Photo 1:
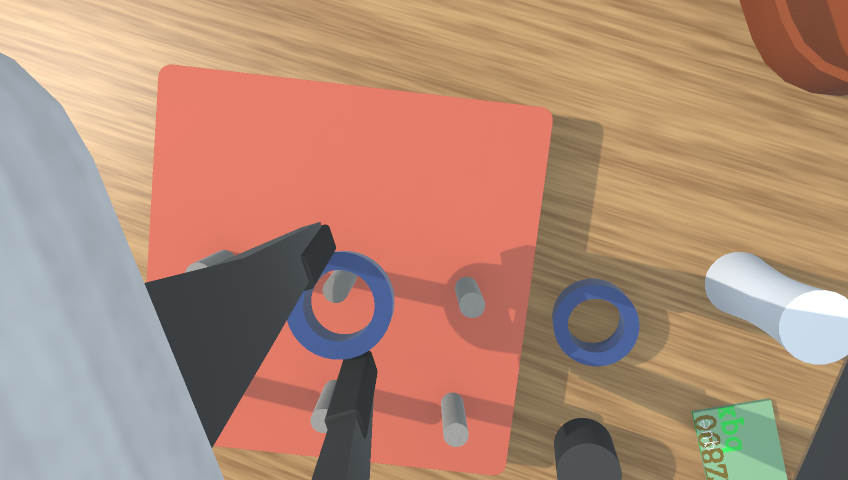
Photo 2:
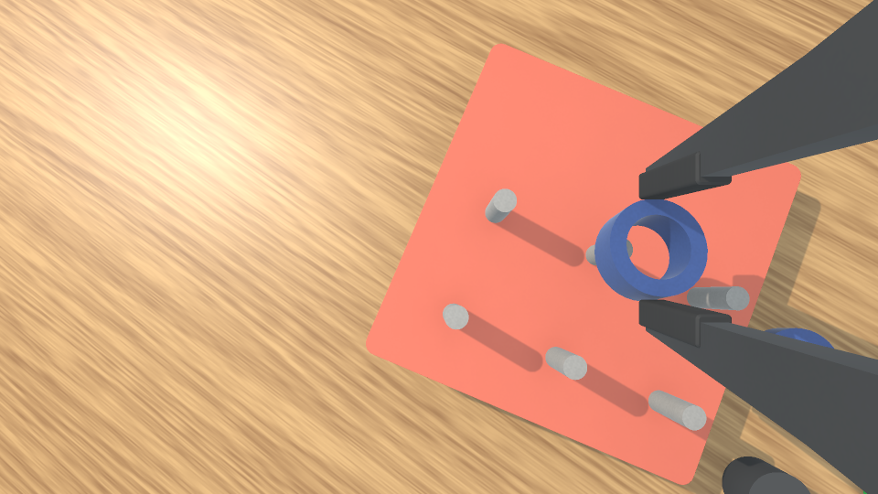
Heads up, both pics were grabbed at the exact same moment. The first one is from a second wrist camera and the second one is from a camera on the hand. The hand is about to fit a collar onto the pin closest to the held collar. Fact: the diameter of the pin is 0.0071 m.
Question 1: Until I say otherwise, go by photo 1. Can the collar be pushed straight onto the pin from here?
No. Tilt the collar's back end 7° toward the bottom of the picture, pivoting on its leading end. Then guide it straight on.
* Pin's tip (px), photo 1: [335, 290]
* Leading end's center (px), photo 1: [344, 301]
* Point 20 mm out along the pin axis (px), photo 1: [324, 307]
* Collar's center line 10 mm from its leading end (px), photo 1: [339, 305]
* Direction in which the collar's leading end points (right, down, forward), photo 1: [0.00, 0.00, 1.00]
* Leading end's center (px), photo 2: [639, 255]
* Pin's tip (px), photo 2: [621, 249]
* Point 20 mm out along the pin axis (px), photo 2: [650, 242]
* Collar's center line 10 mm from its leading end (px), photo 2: [656, 247]
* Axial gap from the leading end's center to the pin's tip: 6.6 mm
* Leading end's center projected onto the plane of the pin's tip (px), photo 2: [630, 256]
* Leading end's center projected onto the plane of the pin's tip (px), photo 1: [347, 295]

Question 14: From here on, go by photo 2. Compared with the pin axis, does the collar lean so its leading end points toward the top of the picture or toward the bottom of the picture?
Down

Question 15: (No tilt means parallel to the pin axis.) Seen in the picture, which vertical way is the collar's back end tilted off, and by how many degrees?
Up, 6°
